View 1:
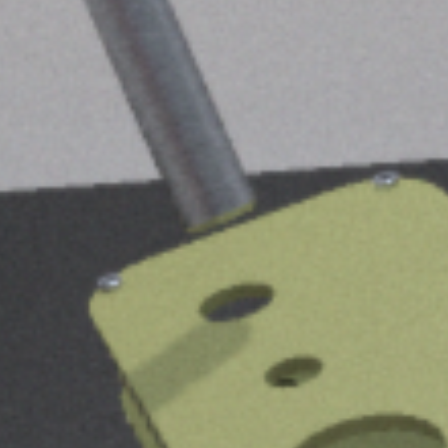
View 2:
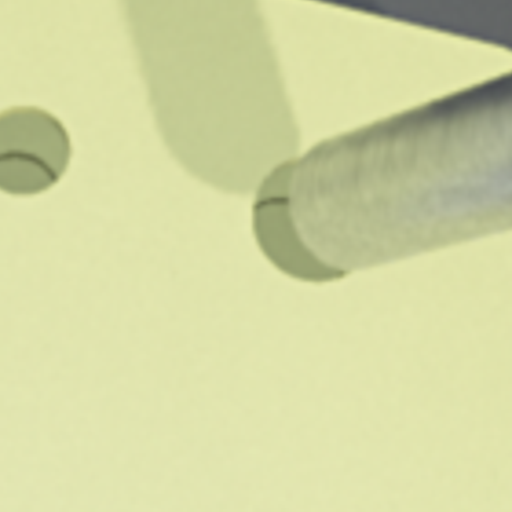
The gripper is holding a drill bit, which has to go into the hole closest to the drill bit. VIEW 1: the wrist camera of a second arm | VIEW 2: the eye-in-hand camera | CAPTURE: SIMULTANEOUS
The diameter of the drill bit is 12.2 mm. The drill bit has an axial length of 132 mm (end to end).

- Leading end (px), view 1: (222, 221)
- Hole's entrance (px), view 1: (236, 301)
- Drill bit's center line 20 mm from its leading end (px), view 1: (171, 104)
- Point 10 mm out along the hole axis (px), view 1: (219, 246)
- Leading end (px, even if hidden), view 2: (341, 205)
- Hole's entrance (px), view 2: (316, 218)
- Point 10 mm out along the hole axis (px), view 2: (334, 195)
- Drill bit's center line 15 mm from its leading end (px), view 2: (435, 175)
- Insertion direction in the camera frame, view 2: [-0.25, 0.32, 0.91]
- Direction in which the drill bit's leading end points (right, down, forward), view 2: [-0.59, 0.25, 0.77]
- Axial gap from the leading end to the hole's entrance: 14 mm
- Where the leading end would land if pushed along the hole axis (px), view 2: (315, 236)
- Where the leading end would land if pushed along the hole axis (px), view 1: (246, 297)
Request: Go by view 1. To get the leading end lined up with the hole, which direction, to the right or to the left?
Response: Left
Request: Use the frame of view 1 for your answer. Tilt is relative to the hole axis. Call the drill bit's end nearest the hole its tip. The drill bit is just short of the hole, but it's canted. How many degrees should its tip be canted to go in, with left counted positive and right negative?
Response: +6°
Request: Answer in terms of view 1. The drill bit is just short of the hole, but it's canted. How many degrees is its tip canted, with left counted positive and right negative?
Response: -6°
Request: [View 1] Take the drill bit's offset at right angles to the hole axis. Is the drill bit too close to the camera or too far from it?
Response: Too far
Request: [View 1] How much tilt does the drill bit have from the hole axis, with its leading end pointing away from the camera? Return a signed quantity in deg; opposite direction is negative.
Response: -21
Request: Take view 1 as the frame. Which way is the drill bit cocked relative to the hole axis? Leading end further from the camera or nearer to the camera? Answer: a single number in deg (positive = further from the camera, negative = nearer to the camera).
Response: -21
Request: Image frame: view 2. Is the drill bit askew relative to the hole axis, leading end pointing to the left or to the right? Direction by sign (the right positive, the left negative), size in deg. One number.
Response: -21
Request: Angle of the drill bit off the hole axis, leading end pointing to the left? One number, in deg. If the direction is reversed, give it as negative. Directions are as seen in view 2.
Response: 21
